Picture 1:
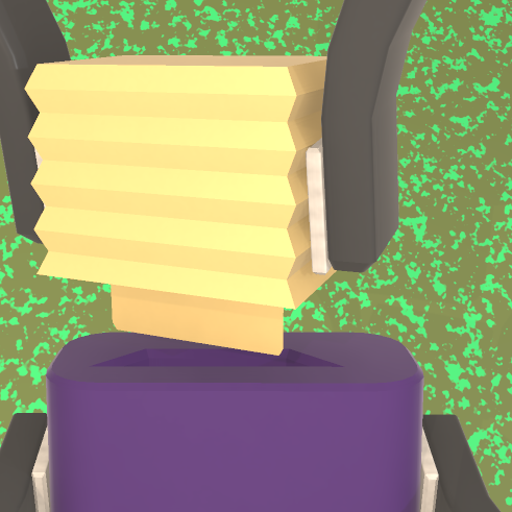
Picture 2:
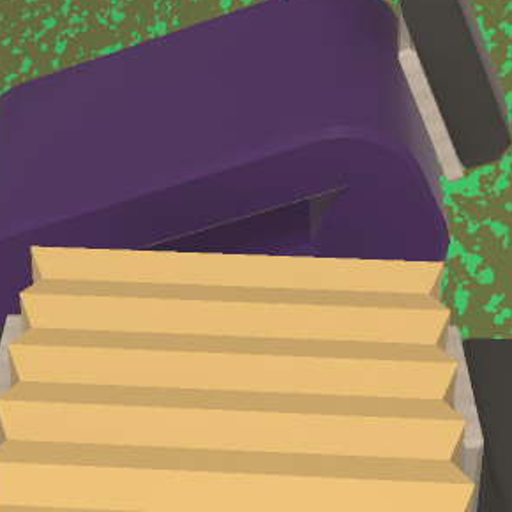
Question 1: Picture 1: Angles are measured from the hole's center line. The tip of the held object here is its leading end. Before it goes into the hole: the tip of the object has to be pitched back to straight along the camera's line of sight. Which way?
Toward the lens
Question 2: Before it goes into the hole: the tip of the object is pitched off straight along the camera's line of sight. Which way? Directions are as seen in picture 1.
Away from the lens
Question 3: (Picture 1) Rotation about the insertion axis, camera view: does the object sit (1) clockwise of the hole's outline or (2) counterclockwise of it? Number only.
1
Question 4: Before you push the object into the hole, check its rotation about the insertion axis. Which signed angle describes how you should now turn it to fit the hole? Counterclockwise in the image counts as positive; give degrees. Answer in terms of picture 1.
+24°
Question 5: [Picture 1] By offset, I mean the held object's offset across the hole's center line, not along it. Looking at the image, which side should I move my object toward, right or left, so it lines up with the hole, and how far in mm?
Right, 2.1 mm
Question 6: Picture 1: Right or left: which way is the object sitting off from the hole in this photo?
left
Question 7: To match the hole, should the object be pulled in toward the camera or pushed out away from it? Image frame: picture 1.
Pulled in
